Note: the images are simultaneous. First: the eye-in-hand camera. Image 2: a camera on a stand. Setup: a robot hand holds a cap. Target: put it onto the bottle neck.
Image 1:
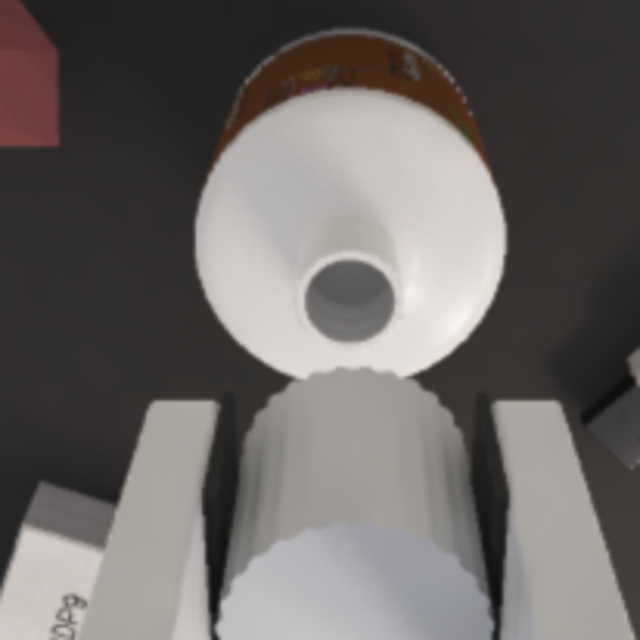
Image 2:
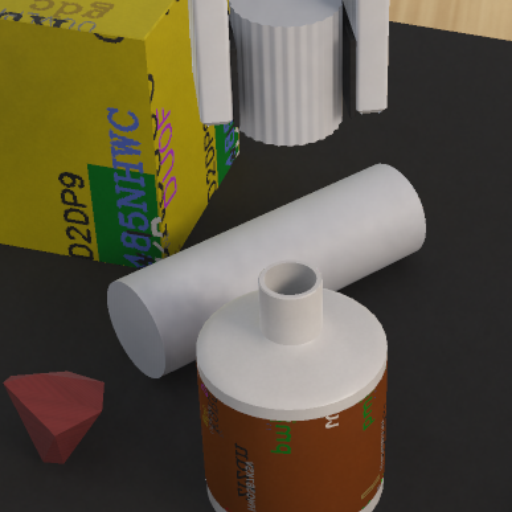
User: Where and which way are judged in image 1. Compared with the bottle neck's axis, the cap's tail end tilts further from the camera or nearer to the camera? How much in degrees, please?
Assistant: 0 degrees
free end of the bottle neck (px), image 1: (349, 302)
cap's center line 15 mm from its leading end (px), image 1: (354, 566)
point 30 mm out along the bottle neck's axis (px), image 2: (287, 152)
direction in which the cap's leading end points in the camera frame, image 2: [-0.02, 0.77, 0.64]
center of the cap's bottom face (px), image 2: (288, 116)
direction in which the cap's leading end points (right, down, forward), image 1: [0.00, -0.45, 0.89]
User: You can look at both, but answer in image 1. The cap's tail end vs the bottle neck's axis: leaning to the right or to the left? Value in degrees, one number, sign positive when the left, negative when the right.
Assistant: 0
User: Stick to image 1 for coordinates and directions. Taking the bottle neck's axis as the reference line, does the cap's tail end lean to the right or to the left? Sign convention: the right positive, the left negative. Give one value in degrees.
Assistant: 0
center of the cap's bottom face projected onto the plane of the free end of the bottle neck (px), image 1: (353, 299)
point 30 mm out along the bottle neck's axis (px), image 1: (349, 428)
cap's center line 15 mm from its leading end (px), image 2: (286, 44)
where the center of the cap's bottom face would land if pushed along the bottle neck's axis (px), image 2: (292, 277)
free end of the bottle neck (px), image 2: (290, 278)
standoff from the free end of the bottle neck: 37.5 mm
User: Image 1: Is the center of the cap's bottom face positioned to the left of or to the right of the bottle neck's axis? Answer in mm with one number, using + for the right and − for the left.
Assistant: 0.5
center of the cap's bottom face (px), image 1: (354, 466)
